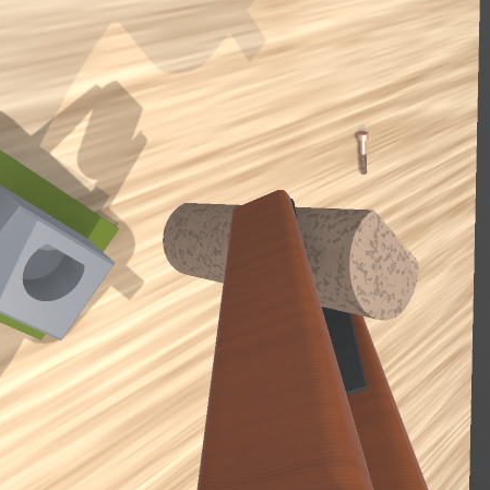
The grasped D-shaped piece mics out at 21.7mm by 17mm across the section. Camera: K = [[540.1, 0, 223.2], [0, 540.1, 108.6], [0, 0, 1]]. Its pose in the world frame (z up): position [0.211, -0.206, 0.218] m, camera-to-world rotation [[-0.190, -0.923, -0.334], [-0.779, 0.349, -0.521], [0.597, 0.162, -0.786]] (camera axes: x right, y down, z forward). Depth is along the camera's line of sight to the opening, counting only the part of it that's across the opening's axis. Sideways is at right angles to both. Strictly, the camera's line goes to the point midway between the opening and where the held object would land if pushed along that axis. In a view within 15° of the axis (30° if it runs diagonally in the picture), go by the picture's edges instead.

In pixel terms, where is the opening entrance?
[54, 271]
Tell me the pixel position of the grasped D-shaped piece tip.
[194, 237]
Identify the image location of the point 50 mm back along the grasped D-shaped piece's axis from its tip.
[315, 253]
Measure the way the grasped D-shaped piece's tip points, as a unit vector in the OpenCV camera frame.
[-0.59, 0.12, 0.80]
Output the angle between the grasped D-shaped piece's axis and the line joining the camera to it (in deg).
34 degrees
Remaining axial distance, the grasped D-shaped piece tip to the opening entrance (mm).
57.0 mm
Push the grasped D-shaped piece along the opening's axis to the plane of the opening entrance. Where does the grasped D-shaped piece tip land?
[111, 185]
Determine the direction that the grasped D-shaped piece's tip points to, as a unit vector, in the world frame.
[-0.26, 0.09, -0.96]
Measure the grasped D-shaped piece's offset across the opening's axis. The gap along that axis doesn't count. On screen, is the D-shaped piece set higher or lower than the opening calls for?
higher
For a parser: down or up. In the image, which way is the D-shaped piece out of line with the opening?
up
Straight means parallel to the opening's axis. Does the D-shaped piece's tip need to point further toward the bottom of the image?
No
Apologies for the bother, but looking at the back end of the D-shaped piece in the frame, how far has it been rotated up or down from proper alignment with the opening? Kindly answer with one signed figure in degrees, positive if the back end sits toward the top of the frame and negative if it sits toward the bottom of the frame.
+11°
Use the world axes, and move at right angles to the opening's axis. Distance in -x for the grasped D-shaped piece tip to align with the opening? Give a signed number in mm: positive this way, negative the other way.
21.4
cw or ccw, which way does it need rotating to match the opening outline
ccw
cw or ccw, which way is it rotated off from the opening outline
cw
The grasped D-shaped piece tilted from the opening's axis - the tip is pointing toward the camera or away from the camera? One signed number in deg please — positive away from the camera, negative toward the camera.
11
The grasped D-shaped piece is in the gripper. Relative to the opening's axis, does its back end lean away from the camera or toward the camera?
Toward
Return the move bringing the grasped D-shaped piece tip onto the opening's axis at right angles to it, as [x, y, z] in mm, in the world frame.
[-21.4, 29.8, 0.0]
